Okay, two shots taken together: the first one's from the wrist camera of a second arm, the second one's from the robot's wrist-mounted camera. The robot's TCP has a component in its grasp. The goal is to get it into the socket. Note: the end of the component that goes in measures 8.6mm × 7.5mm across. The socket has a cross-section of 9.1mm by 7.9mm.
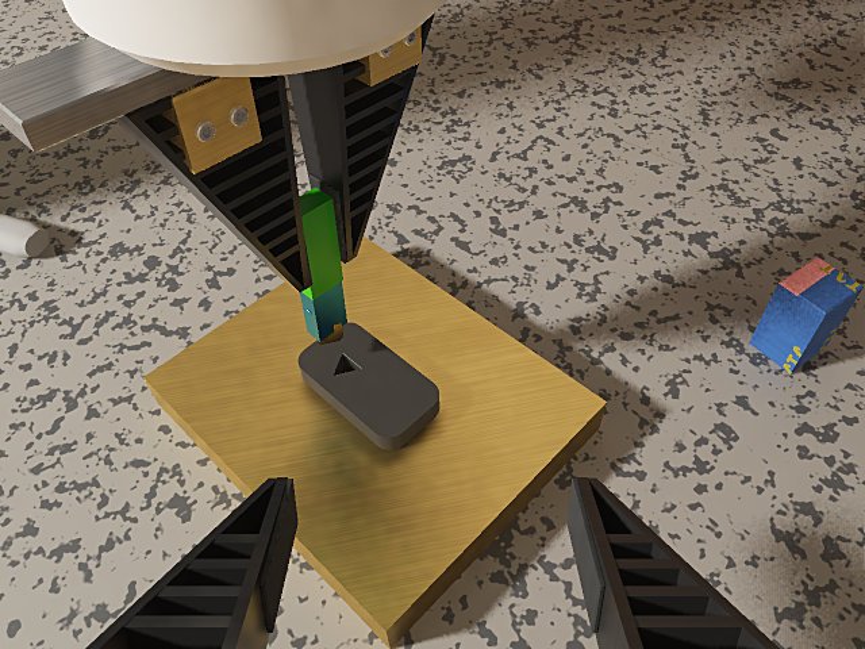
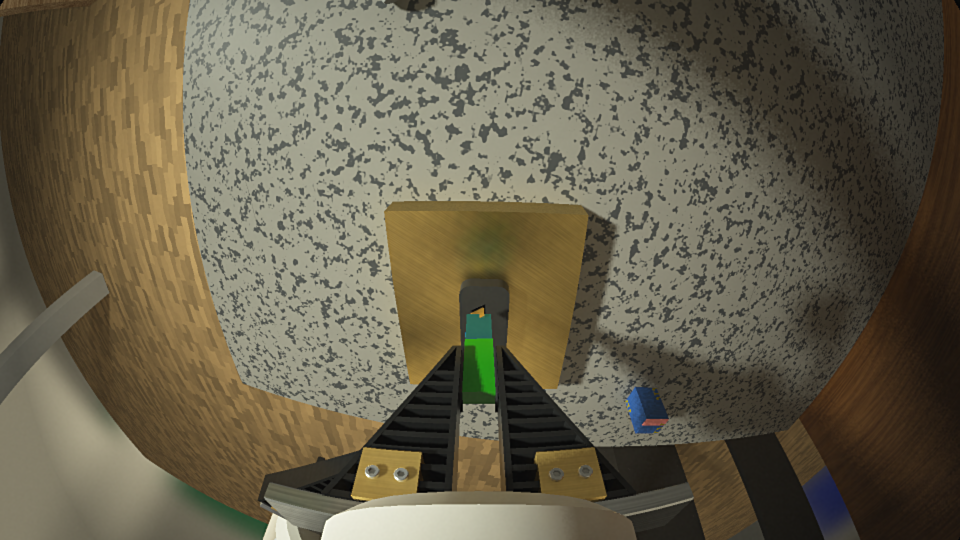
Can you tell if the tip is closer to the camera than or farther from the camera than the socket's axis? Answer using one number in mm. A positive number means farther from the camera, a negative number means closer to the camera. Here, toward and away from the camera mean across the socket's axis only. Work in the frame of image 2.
-5.8
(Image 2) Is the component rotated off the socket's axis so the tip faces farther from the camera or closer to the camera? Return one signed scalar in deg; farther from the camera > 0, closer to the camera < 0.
1
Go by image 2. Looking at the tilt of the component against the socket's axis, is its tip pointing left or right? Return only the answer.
Left
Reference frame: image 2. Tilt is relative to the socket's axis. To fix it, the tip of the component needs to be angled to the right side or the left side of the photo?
It needs to be angled to the right side.
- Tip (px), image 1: (329,338)
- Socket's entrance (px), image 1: (345,365)
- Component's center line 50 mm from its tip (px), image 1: (309,215)
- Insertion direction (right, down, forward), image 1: [0.03, 0.65, 0.76]
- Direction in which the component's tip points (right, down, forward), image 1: [0.00, 0.68, 0.73]
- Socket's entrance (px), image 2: (480,311)
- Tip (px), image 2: (478,312)
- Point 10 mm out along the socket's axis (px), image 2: (479,323)
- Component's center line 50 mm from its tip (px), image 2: (478,389)
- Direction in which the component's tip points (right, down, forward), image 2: [0.00, -0.48, 0.88]
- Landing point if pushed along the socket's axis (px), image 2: (479,302)
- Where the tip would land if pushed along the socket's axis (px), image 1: (333,356)
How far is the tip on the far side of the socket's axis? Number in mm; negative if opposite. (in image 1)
4.8
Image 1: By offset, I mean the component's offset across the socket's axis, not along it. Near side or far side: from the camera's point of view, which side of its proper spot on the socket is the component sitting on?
Far side
